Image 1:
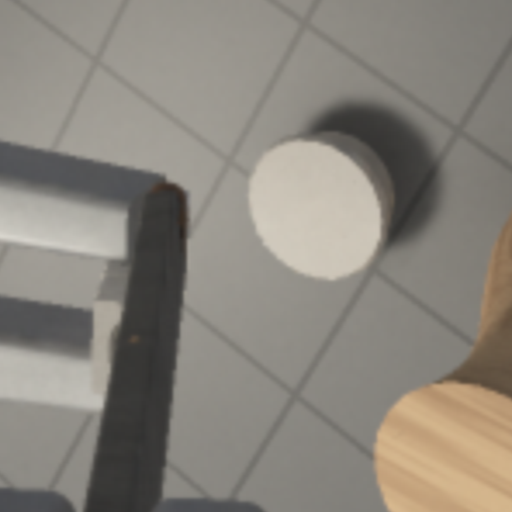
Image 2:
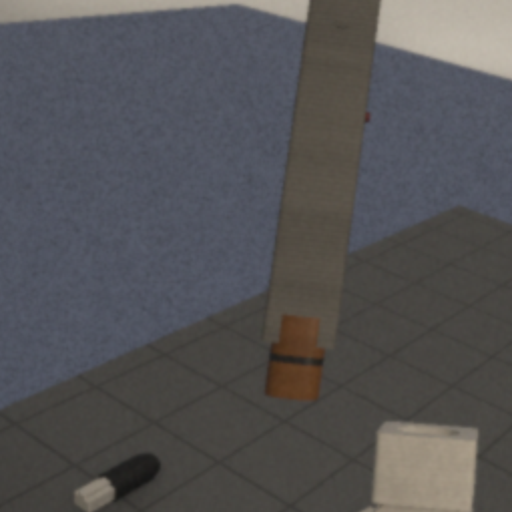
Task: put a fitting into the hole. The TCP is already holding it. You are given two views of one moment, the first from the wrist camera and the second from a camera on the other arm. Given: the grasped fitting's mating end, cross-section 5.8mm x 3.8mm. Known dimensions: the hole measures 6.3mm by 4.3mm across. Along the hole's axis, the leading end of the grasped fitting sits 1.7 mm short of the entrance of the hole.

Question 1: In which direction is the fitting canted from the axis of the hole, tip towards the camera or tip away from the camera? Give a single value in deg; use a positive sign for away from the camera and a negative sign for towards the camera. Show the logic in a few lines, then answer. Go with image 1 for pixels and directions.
If it were straight, the fitting would be seen about 19° from end-on
It's seen about 21° from end-on
Its tail end leans 21 - 19 = 2° away from the camera, so its tip points towards the camera
Final answer: -2
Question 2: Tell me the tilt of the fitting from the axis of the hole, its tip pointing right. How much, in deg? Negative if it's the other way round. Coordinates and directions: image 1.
-1
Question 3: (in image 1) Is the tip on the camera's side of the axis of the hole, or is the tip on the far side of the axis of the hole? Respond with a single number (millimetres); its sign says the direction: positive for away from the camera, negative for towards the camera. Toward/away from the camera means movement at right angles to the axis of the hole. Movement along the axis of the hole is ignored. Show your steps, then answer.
Image 1: tip at x=168, y=209, hole at x=131, y=349
Image 2: tip at x=291, y=397, hole at x=429, y=430
Let g be the gap along the axis, d the offset away from image 1's camera, and s the offset to the right in image 1
s ≈ 0.7 mm
In image 1 it looks -13.4 mm out along the axis: 0.4 g + 0.92 d - 0.01 s = -13.4
In image 2 it looks 2.4 mm out along the axis: 0.99 g - 0.04 d + 0.15 s = 2.4
Solving: g = 1.7 mm, d = -15.3 mm
Final answer: -15.3
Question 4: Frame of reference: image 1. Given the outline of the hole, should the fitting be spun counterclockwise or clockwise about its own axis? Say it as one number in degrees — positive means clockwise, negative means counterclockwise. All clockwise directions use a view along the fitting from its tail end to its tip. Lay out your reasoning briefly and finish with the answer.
Across its tip, its midline runs from x=149, y=211 to x=188, y=207
Matched to the hole, that would run from x=149, y=208 to x=188, y=210
So it's rolled about 8° counterclockwise
Final answer: 8
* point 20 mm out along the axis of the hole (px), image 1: x=110, y=444
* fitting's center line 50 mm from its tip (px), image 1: x=127, y=486
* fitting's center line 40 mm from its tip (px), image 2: x=341, y=31
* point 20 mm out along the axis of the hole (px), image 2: x=443, y=232
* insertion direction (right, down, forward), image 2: [-0.07, 0.99, -0.13]
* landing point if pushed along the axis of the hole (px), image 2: x=289, y=413
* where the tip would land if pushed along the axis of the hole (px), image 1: x=169, y=203
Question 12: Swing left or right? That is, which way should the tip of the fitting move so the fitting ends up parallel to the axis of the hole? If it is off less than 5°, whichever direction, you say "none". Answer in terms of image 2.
none
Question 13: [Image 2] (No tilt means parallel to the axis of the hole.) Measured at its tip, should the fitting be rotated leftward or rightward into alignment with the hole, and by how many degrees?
Rightward, 3°
